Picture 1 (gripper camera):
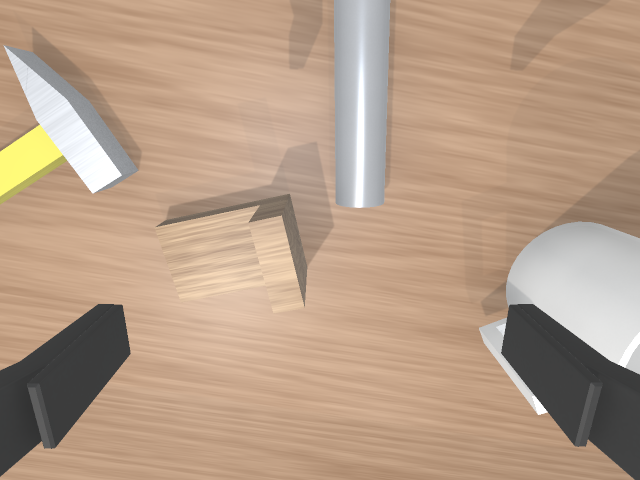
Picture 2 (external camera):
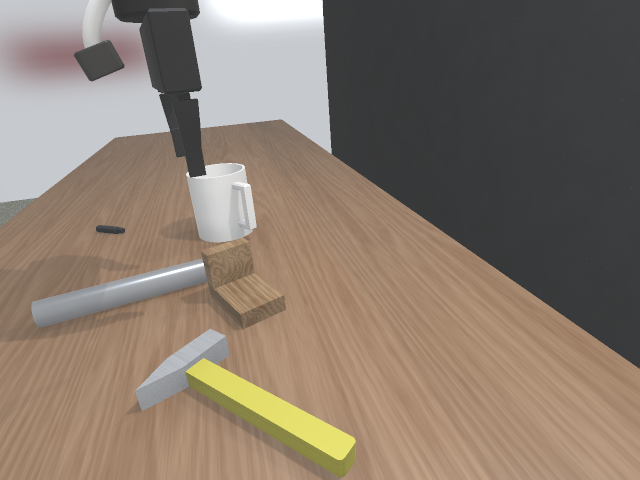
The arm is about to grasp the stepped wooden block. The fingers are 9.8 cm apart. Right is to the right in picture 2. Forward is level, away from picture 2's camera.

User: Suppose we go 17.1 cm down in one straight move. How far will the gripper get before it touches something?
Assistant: About 13.0 cm
